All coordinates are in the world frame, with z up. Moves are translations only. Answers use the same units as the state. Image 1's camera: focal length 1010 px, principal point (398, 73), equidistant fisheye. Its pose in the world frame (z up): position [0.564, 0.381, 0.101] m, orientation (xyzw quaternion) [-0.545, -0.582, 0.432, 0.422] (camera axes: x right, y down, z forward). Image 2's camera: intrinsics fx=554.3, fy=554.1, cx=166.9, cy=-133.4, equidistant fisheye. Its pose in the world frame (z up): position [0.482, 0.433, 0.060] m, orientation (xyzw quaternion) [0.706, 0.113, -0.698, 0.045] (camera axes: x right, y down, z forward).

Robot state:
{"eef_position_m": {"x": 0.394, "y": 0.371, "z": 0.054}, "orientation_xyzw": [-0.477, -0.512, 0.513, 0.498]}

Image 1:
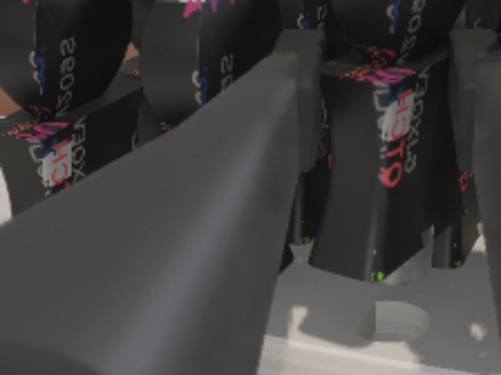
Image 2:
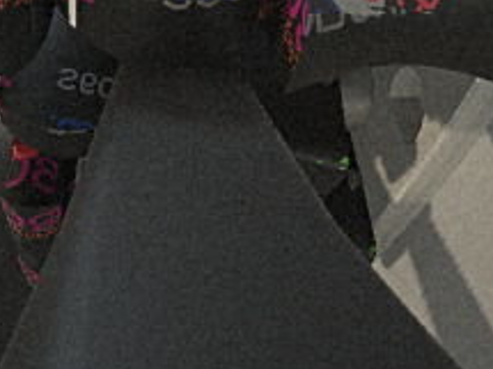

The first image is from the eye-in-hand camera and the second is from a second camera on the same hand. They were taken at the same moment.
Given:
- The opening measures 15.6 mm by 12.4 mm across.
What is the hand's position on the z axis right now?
0.054 m
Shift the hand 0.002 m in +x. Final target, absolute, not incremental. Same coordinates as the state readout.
{"x": 0.396, "y": 0.371, "z": 0.054}
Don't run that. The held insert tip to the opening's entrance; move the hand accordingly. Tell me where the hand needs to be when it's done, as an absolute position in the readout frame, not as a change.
{"x": 0.399, "y": 0.371, "z": 0.046}
